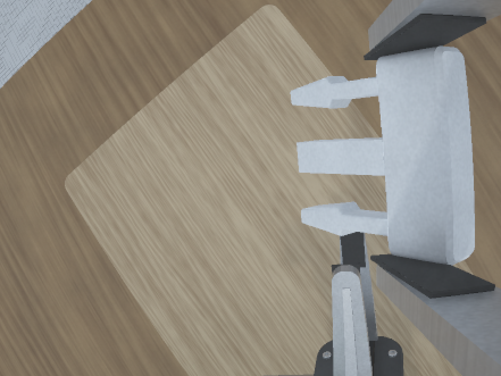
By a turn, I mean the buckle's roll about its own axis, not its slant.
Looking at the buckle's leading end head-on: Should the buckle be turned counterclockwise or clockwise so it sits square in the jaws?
Counterclockwise
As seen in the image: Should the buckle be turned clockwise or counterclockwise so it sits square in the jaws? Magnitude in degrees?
Clockwise, 5°
